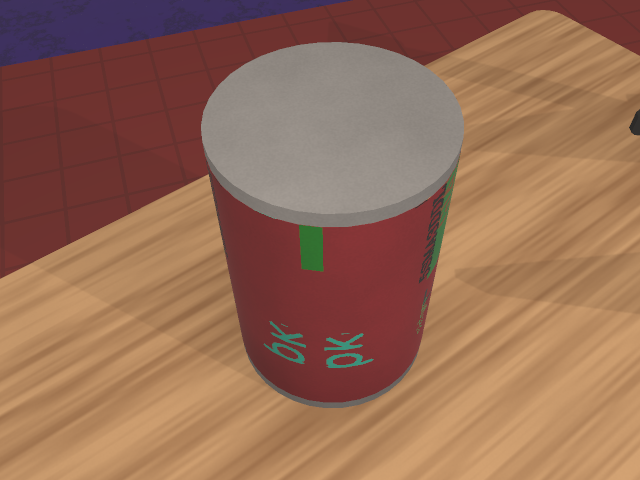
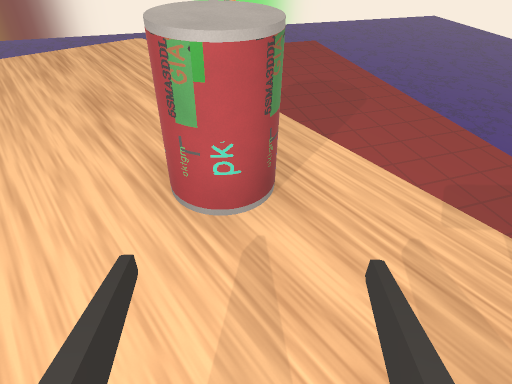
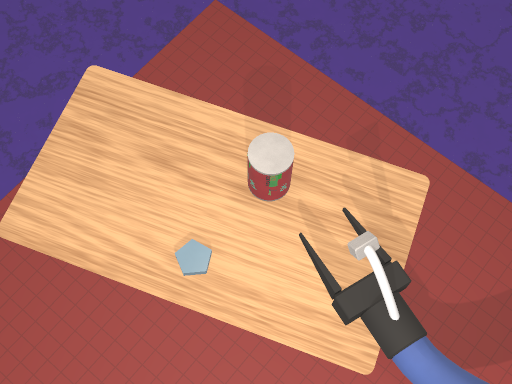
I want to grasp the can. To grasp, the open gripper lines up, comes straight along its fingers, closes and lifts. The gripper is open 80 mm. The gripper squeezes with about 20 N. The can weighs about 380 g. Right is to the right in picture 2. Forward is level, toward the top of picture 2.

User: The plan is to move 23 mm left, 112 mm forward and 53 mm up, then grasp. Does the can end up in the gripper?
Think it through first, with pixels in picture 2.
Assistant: Open fingertips: [131, 20] and [289, 24]
Their height above the table: 108 mm
Way in: clear.
The fingers overlap it by 26 mm from their tips.
Width at the pads: 69 mm
Once gripped, the pads press on it about 20° from head-on.
Weight: about 380 g
Center of mass: [220, 110]
The pads can hold that.
Answer: Yes.

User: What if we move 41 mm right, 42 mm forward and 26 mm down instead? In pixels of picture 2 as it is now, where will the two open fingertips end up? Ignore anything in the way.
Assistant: [253, 232] and [417, 235]

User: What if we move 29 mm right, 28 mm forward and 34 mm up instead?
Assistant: [223, 138] and [452, 143]

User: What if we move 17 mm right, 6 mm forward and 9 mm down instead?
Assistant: [190, 266] and [403, 271]

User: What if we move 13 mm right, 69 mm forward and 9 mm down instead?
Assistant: [200, 171] and [355, 174]

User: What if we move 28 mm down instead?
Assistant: [149, 309] and [352, 313]

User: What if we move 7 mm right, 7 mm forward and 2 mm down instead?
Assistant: [160, 250] and [380, 255]
